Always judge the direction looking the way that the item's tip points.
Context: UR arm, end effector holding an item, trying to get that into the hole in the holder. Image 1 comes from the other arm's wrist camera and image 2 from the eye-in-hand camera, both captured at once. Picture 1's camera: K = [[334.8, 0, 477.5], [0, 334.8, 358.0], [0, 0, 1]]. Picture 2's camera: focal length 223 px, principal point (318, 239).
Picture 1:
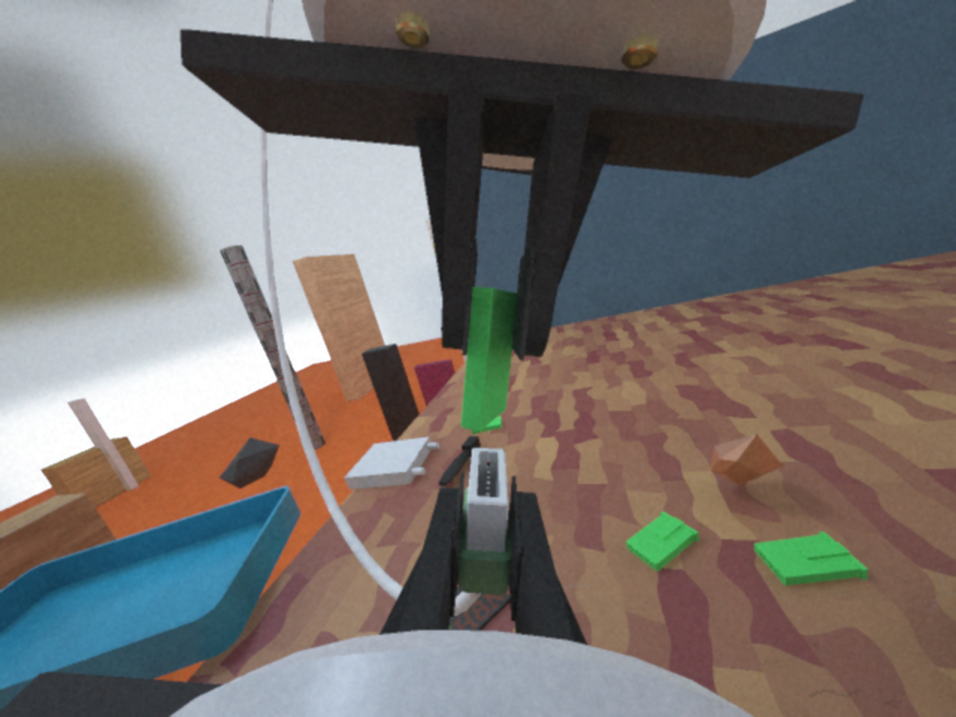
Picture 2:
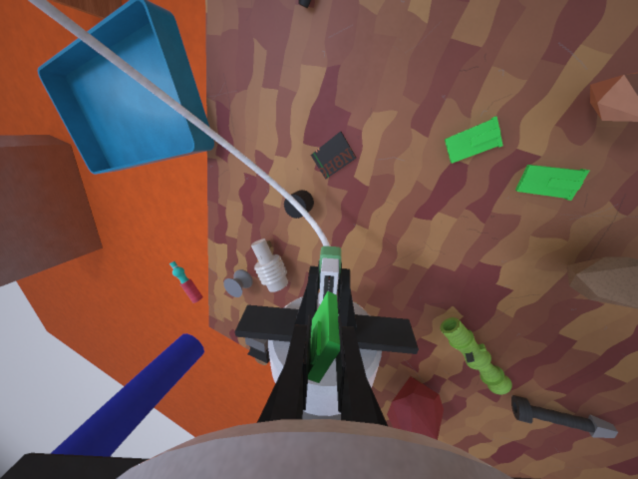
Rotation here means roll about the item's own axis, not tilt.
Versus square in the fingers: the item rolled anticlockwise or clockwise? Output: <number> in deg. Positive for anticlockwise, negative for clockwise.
-23
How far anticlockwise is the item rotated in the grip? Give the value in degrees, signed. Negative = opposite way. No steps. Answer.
-23
